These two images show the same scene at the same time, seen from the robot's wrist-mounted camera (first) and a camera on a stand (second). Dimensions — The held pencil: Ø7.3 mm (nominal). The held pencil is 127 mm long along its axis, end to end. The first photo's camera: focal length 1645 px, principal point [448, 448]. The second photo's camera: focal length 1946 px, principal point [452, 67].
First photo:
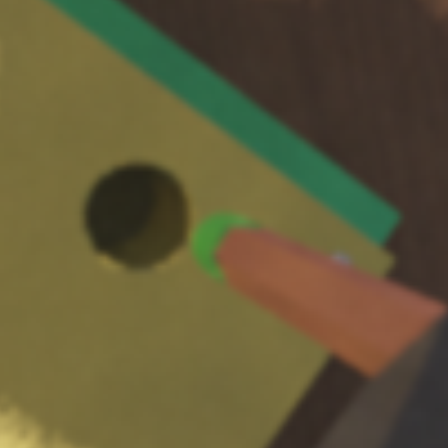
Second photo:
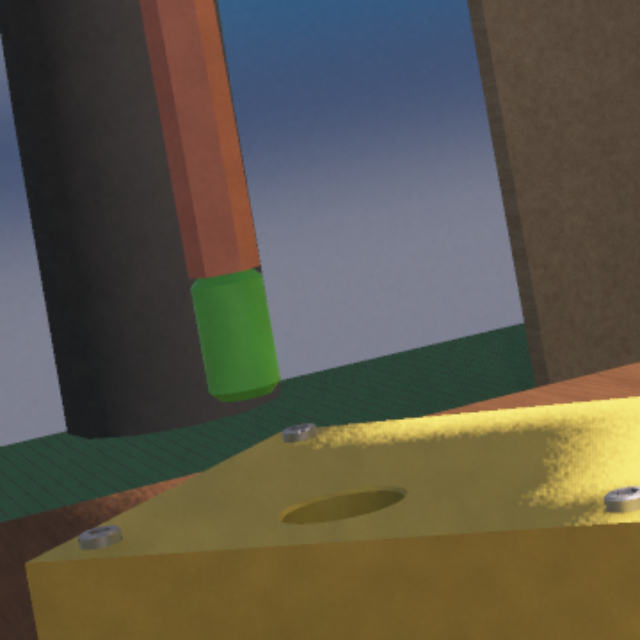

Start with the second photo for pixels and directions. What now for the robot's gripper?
Shift the held pencil 7.5 mm right. Then guide it straight in.
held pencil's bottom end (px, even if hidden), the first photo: [222, 244]
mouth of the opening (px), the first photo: [139, 217]
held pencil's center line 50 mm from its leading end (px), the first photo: [342, 307]
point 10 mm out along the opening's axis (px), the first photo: [153, 225]
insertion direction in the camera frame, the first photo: [-0.33, -0.22, 0.92]
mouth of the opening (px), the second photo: [342, 504]
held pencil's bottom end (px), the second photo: [246, 395]
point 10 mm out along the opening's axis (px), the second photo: [325, 406]
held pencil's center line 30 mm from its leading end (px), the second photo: [194, 102]
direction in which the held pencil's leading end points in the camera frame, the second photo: [0.17, 0.98, 0.00]
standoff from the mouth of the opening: 12.4 mm
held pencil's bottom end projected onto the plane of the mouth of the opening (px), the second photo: [268, 516]
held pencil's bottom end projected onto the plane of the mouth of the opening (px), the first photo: [201, 233]
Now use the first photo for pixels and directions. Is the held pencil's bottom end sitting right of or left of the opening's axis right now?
right
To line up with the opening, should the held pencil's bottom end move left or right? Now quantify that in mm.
left, 7.3 mm
